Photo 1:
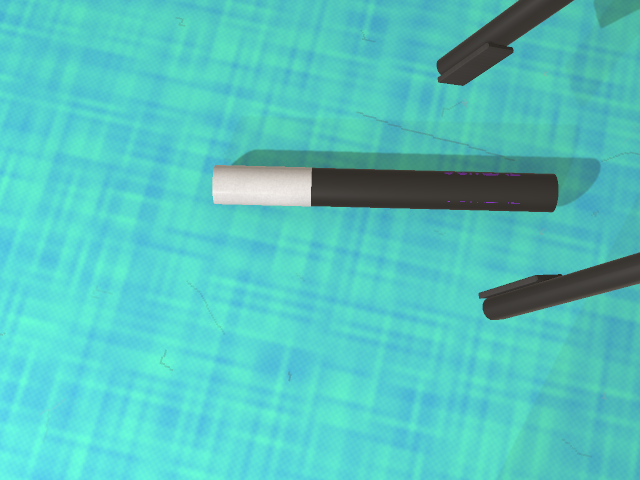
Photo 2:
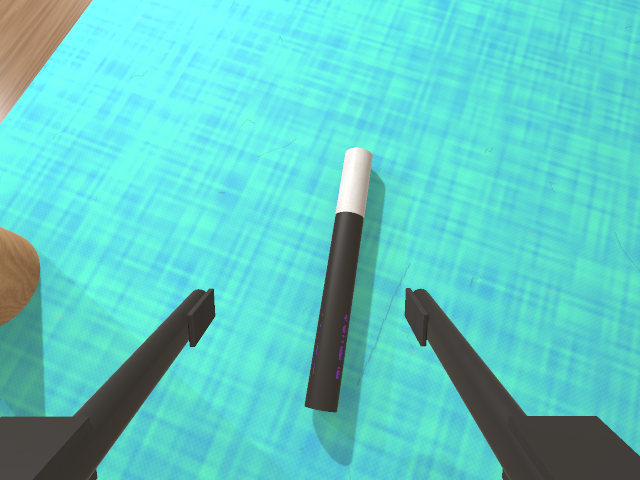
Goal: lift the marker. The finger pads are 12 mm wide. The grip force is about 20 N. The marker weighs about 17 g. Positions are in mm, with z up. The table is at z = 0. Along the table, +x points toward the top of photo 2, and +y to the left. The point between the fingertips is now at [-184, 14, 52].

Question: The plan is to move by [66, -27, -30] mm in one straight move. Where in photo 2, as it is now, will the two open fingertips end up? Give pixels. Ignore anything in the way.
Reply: [289, 187] and [435, 187]

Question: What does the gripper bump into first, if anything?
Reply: Nothing
